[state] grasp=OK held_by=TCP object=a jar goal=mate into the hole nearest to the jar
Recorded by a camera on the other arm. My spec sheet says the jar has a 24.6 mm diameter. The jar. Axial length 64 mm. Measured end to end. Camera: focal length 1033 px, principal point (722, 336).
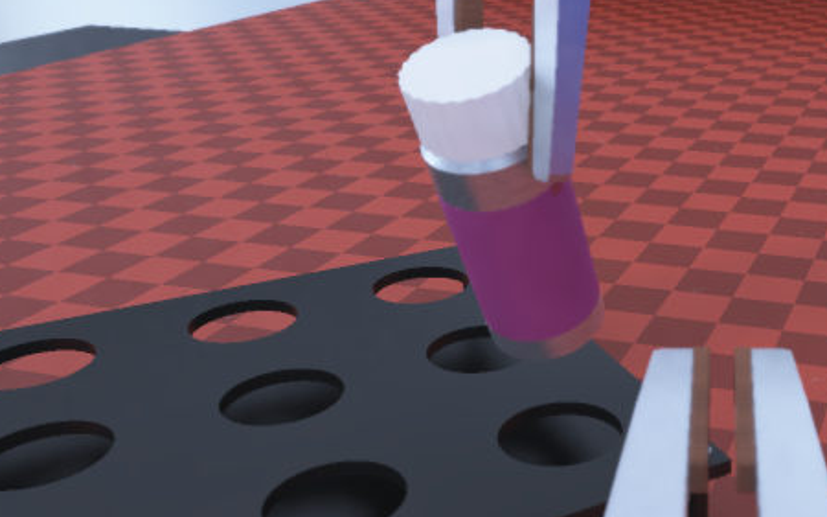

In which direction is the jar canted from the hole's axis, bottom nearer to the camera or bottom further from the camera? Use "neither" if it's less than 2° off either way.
Further
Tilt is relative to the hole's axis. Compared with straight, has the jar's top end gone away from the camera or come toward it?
Toward
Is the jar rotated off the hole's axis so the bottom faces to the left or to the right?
Right
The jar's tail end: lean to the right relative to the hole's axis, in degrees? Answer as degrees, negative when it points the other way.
-10
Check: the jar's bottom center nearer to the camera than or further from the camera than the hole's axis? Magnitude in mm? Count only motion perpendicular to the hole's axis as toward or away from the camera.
Nearer, 4.1 mm
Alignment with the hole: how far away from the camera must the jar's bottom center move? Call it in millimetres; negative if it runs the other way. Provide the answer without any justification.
+4.1
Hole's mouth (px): (560, 432)
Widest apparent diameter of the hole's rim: 125 px
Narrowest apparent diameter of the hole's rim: 64 px
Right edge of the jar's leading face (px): (597, 315)
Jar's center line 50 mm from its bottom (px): (487, 131)
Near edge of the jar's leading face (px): (554, 358)
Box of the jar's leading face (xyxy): [502, 291, 596, 360]
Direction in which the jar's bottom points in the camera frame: [0.11, 0.69, 0.71]
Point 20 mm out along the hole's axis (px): (555, 355)
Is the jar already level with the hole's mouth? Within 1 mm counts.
No
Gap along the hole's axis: 29.5 mm
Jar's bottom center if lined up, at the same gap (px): (553, 316)
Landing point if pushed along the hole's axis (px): (557, 442)
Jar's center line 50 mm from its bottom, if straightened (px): (535, 91)
